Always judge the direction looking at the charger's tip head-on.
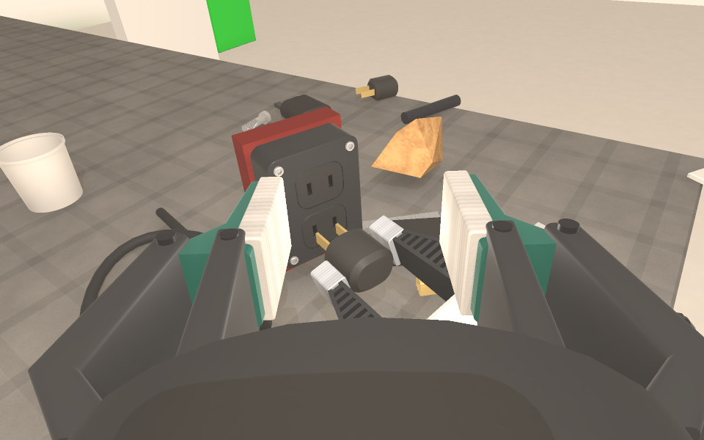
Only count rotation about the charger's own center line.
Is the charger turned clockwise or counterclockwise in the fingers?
Counterclockwise

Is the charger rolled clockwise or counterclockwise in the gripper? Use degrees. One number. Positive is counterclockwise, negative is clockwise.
16
